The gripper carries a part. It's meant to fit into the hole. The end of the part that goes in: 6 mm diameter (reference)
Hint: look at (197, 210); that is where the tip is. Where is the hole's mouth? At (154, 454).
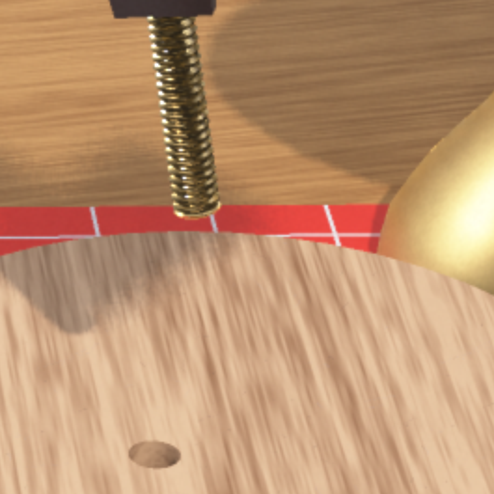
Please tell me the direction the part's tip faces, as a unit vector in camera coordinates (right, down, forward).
[0.16, 0.87, 0.46]
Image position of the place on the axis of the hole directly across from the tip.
(172, 215)
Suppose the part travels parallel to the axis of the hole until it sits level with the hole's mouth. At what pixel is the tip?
(178, 448)
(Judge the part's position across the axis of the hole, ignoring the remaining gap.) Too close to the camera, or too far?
Too far.
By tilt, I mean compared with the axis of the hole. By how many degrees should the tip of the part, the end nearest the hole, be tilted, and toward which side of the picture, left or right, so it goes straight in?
11° to the left
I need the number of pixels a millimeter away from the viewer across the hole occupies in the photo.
4.1
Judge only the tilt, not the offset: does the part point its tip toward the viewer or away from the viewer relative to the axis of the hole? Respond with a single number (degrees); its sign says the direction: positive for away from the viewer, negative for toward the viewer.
-5
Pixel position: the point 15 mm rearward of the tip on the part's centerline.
(181, 96)
